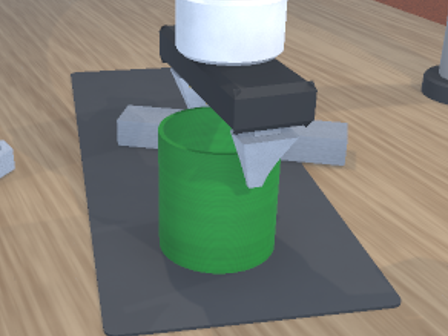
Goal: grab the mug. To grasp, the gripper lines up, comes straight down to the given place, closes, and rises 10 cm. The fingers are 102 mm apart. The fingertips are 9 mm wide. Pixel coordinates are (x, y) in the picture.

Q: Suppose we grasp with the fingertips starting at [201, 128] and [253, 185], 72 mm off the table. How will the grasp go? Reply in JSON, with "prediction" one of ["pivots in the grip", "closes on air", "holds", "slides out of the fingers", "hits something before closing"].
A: {"prediction": "holds"}
